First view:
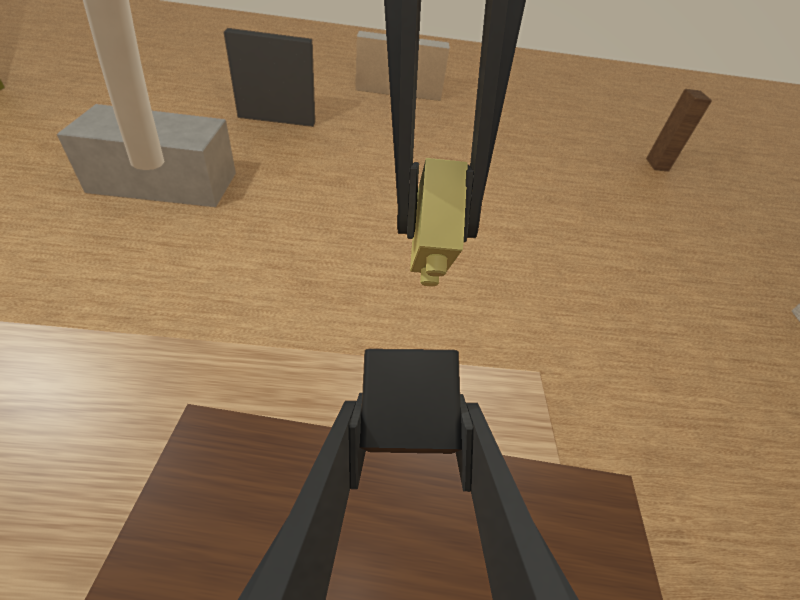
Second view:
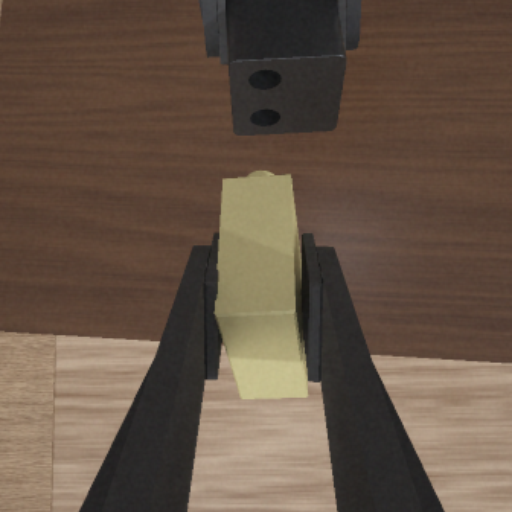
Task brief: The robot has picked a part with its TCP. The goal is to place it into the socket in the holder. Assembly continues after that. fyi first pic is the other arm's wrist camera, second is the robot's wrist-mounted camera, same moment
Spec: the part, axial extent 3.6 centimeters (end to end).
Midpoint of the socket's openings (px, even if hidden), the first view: [427, 362]
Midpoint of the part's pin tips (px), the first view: [432, 280]
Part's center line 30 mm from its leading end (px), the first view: [437, 196]
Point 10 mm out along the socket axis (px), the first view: [427, 331]
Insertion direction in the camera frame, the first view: [-0.02, 0.93, -0.37]
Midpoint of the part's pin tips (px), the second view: [265, 202]
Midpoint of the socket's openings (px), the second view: [265, 99]
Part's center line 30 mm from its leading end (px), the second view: [265, 331]
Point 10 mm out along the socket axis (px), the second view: [267, 134]
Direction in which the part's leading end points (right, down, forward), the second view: [0.03, -0.68, 0.74]
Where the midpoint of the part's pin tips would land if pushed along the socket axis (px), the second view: [258, 98]
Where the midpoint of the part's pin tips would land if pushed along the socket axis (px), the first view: [433, 361]
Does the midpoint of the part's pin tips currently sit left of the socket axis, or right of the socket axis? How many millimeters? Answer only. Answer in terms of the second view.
Left, 2 mm
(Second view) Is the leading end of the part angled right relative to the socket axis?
Yes
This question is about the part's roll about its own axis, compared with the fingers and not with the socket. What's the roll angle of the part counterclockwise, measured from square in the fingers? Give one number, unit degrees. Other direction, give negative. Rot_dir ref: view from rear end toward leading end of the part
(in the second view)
6
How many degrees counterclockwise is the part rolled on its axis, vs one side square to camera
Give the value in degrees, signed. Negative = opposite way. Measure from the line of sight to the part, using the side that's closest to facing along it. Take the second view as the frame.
6
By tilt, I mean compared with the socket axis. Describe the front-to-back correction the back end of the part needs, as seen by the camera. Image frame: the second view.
Leaning away from the camera
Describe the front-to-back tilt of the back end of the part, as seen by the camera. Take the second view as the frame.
Leaning toward the camera
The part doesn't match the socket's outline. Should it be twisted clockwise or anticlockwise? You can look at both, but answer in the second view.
clockwise
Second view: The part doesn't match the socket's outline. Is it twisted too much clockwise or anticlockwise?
anticlockwise
